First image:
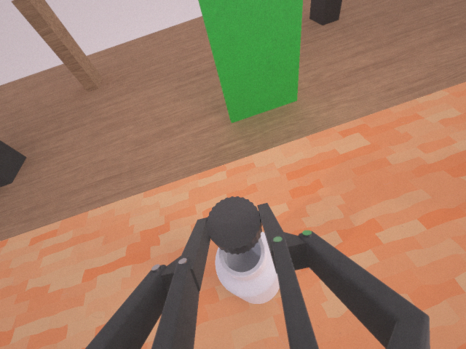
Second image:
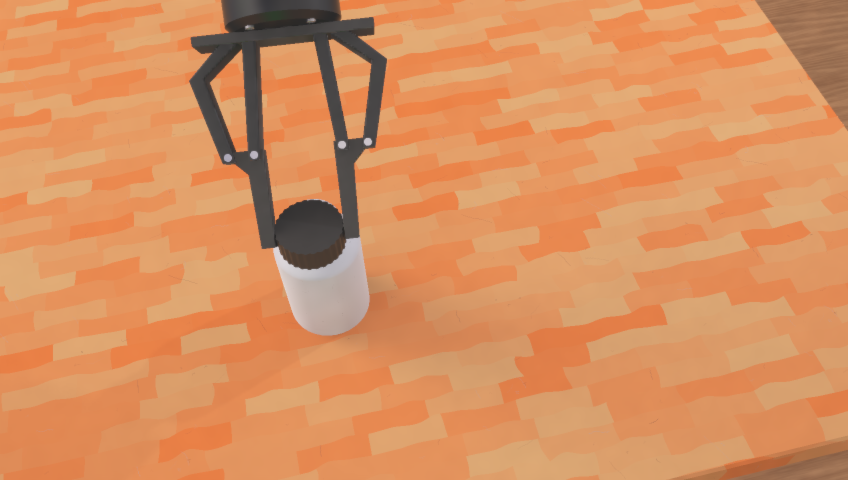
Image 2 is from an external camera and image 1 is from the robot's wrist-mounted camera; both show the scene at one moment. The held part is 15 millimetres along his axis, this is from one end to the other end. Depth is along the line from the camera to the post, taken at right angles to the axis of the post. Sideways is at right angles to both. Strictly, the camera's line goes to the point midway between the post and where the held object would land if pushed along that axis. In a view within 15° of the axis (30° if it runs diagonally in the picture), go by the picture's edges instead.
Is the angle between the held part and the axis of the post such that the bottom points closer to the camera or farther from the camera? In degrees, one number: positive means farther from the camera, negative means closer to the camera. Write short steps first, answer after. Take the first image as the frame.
Bottom at [236, 227]
10 mm back along its center line: [234, 223]
If it were straight, that would be at [234, 222]
The difference has a component of 0.4 px closer to the camera
At about 1.21 px/mm, that's 0.4 / 1.21 = 0.3 mm
Its tail end leans asin(0.3 / 10) = 2° that way, so its bottom points farther from the camera
Answer: +2

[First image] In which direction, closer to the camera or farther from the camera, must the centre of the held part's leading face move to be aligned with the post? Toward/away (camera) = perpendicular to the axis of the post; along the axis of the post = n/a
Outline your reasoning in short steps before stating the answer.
The first image: bottom at [236, 227], post at [241, 250]
The second image: bottom at [312, 241], post at [311, 221]
Let g be the gap along the axis, d the offset away from the first image's camera, and s the offset to the right in the first image
s ≈ 5.2 mm
In the first image it looks 16.7 mm out along the axis: 0.31 g + 0.95 d - 0.05 s = 16.7
In the second image it looks -12.0 mm out along the axis: 0.6 g - 0.79 d - 0.14 s = -12.0
Solving: g = 3.3 mm, d = 16.8 mm
Answer: closer
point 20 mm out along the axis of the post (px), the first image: [236, 242]
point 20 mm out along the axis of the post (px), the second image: [306, 202]
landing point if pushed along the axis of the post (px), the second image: [313, 244]
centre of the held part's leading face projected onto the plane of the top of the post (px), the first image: [237, 229]
